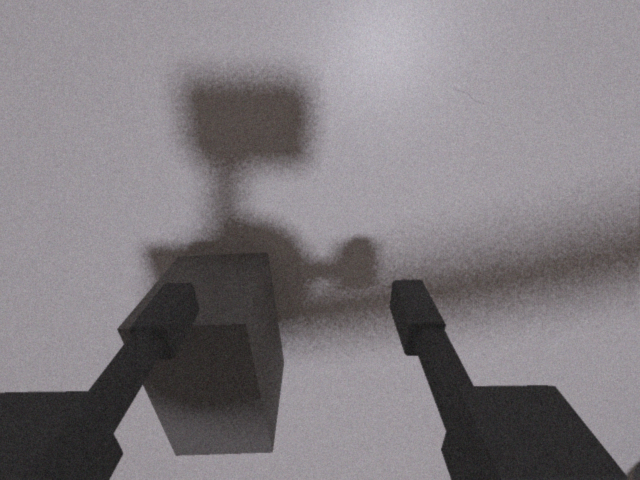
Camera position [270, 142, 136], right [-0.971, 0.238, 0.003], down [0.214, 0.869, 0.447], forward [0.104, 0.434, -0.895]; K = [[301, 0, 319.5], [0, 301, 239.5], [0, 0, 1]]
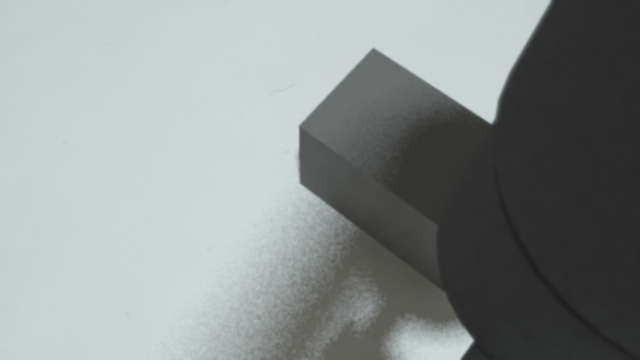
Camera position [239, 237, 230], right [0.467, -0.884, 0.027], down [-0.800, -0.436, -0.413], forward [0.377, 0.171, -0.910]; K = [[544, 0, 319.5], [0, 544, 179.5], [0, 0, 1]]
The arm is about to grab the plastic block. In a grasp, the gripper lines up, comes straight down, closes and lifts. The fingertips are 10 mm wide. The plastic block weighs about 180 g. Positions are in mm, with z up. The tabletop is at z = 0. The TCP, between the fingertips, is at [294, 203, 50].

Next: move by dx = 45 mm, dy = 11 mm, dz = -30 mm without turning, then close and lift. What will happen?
It's held firmly, and lifts cleanly.

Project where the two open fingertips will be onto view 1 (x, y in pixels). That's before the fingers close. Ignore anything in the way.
[140, 295] and [284, 293]

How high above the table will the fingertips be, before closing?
21 mm

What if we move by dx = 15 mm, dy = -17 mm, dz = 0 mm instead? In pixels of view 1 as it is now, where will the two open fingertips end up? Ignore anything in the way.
[134, 266] and [338, 263]

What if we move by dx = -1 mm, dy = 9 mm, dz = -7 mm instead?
[215, 304] and [391, 302]

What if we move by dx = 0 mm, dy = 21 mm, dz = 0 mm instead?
[219, 339] and [397, 337]

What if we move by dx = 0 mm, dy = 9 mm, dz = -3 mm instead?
[209, 310] and [391, 308]
